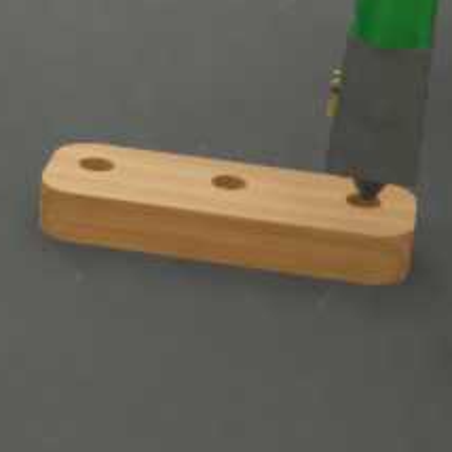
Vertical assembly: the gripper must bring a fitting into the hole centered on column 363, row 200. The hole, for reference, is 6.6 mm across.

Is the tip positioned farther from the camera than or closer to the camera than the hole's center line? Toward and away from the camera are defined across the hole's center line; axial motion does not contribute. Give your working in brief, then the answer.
Tip at (367, 197), hole at (363, 200)
Gap along the axis ≈ 7.4 mm
Pushed straight in, it lands at (361, 236)
Its miss has a component of 35.7 px closer to the camera
Scale that way ≈ 2.3 px/mm
Offset = 35.7 / 2.3 = 15.5 mm
So: Closer
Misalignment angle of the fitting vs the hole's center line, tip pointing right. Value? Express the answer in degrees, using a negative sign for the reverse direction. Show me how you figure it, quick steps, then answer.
Tip at (367, 197)
30 mm back along its center line: (392, 31)
If it were straight, that would be at (388, 33)
The difference has a component of 3.3 px right
At about 6.09 px/mm, that's 3.3 / 6.09 = 0.5 mm
Its tail end leans asin(0.5 / 30) = 1° that way, so its tip points left
So: -1
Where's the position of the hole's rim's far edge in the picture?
(364, 193)
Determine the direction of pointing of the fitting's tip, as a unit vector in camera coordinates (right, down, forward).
[-0.09, 0.93, 0.34]
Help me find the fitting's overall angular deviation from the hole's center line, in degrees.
3°
